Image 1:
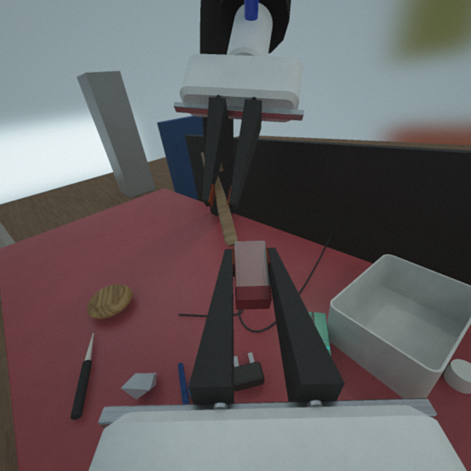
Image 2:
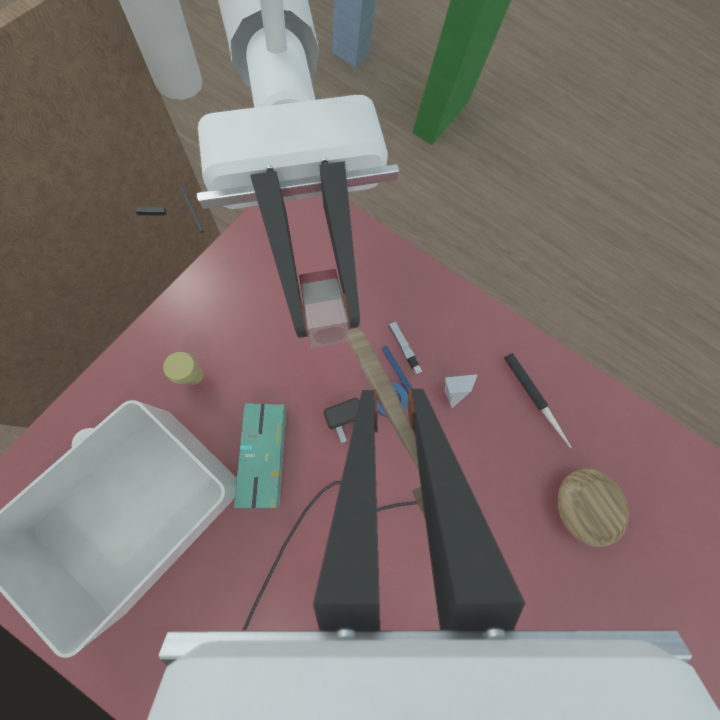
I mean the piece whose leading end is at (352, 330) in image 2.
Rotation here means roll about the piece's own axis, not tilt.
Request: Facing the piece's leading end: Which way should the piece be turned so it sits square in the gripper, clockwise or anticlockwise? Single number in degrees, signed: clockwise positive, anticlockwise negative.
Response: 9.2

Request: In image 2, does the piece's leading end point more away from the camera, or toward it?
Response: Away

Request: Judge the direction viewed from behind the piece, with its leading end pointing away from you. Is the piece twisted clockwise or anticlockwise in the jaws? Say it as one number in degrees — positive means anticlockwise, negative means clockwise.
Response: -9.2

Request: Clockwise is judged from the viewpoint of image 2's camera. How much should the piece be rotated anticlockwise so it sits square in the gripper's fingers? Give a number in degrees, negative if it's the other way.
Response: 9.2
